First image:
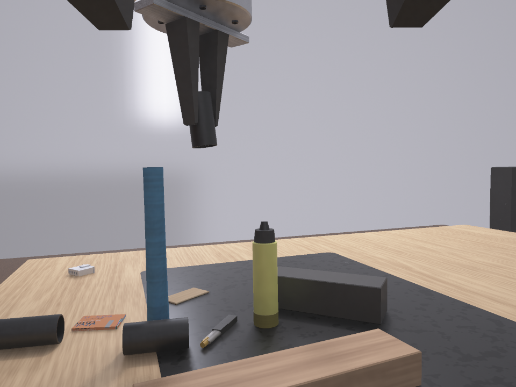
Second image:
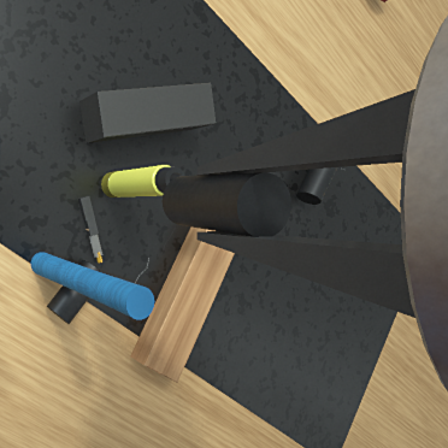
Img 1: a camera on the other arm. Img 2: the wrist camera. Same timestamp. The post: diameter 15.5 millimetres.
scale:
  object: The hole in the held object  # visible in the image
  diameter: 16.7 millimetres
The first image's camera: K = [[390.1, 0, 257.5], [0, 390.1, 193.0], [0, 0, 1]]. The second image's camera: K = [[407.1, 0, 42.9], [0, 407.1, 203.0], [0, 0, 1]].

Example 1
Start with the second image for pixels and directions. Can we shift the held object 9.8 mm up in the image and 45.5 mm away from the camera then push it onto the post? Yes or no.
No. Swing the held object's back end 2° up in the image and 6° away from the camera, pivoting on its leading end. Then make that move, and push it straight on.
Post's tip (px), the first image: (264, 221)
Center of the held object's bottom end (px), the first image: (204, 146)
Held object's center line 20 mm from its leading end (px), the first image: (201, 120)
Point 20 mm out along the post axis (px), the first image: (263, 193)
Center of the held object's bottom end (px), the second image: (183, 200)
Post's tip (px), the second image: (182, 178)
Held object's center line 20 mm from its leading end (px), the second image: (219, 202)
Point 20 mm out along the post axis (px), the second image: (209, 176)
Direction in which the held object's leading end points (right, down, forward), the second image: [-0.26, -0.04, 0.97]
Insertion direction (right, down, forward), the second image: [-0.35, 0.00, 0.94]
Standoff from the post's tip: 55.3 mm
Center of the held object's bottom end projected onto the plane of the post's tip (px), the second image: (110, 201)
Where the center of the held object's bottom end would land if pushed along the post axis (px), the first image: (206, 219)
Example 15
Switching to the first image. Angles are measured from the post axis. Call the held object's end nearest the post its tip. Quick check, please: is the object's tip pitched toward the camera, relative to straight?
Yes
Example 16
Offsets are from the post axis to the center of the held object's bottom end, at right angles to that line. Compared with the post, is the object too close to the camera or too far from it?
Too far
